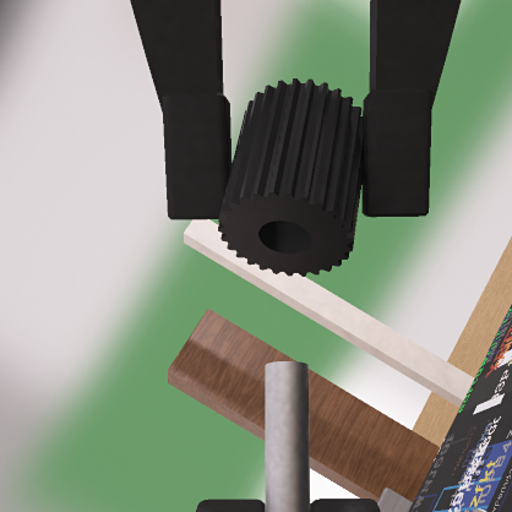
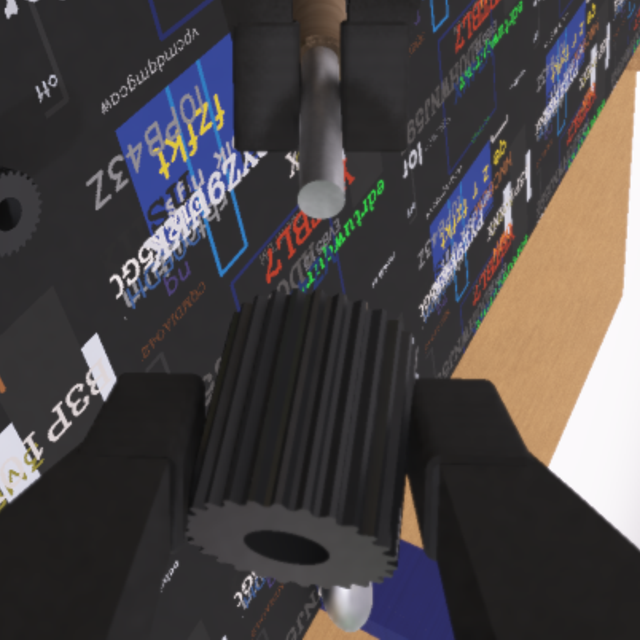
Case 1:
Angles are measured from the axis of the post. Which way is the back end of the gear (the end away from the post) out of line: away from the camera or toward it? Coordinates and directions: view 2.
Away from the camera

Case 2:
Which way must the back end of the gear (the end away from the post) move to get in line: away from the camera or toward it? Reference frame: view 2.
Toward it

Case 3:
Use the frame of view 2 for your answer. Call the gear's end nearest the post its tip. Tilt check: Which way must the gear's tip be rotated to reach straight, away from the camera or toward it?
The tip must be rotated 14° away from the camera.

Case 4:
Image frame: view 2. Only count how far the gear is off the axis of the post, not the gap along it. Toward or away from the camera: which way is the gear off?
Away from the camera

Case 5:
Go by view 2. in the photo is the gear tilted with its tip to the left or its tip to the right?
right
